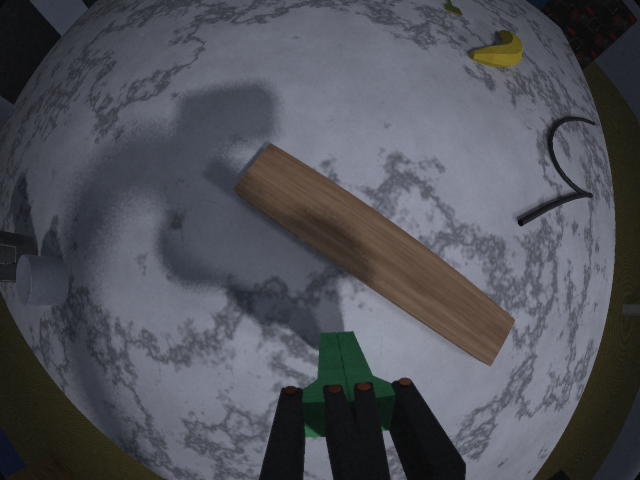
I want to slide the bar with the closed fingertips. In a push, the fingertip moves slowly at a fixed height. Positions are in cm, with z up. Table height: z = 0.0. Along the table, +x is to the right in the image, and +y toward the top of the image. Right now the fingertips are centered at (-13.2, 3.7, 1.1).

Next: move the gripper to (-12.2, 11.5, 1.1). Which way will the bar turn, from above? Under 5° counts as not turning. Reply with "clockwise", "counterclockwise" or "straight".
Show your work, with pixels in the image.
The push goes from (336, 347) to (353, 207).
In the image, it goes mostly up.
The center of mass is at (392, 264).
The push's line passes left of the center of mass.
Pushing up, left of the center of mass, turns it clockwise.
Answer: clockwise

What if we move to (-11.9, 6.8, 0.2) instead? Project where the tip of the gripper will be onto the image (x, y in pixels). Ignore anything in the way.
(358, 290)
